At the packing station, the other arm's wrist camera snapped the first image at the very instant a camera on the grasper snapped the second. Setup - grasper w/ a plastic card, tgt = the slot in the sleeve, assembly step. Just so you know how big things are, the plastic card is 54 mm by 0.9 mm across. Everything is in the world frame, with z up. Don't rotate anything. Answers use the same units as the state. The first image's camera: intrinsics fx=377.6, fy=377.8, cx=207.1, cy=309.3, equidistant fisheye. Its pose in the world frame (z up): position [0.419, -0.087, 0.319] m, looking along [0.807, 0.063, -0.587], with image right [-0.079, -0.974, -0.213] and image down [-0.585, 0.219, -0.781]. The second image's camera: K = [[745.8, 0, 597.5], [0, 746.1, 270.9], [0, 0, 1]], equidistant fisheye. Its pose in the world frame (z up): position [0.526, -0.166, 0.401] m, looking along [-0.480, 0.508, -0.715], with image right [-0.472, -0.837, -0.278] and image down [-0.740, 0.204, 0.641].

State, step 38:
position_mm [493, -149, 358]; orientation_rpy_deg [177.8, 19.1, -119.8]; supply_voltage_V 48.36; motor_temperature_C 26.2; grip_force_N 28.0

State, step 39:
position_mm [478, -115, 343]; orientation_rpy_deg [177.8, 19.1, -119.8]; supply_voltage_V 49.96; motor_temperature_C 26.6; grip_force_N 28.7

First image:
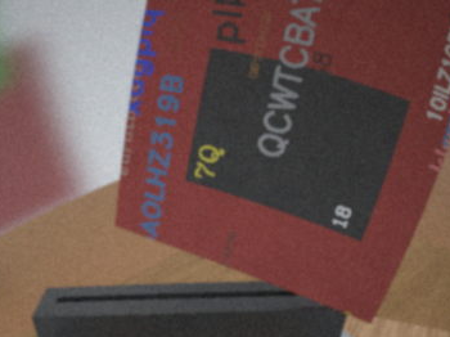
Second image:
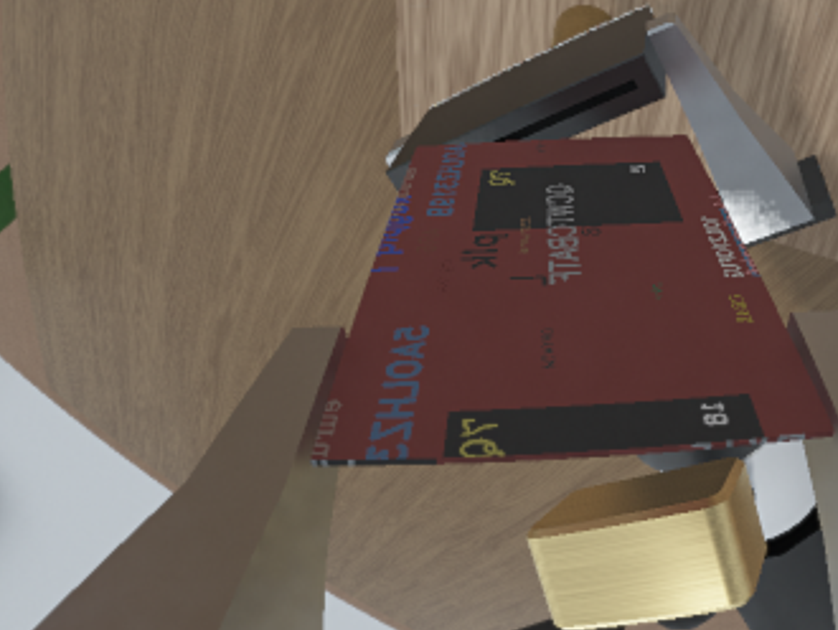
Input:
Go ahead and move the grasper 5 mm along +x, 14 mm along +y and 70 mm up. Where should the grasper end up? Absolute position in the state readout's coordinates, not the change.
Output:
[483, -101, 413]

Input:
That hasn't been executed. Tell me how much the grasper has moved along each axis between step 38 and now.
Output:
[-15, 34, -15]

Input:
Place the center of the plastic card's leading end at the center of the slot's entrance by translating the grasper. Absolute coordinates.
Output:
[480, -105, 338]
